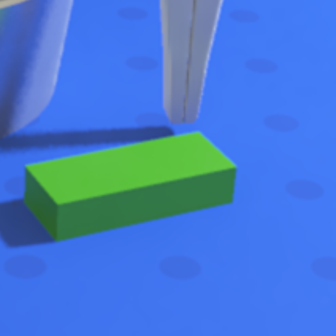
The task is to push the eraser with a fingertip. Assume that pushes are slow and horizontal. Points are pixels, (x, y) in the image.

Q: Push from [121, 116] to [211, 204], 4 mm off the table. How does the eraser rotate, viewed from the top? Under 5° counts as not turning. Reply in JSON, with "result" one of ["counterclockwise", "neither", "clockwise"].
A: {"result": "clockwise"}
